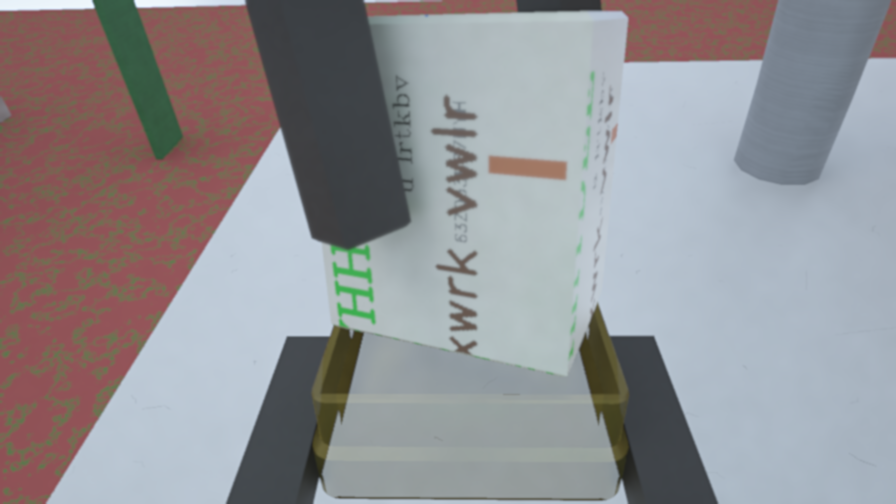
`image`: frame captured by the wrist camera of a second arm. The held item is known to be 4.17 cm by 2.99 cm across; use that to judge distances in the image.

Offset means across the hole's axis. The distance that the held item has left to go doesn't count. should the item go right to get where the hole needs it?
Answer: no
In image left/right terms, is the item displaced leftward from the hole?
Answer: No
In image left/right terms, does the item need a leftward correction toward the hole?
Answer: Yes
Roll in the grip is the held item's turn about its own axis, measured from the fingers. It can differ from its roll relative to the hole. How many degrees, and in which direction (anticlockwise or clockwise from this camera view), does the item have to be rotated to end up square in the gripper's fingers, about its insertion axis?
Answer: 25.3°, clockwise
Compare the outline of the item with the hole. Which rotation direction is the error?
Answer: Clockwise
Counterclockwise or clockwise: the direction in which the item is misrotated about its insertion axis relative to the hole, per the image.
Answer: clockwise
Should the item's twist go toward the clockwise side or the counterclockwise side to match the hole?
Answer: counterclockwise
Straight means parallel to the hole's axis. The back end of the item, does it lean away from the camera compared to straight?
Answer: Yes
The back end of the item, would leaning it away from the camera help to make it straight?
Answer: No
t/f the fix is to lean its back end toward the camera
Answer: true
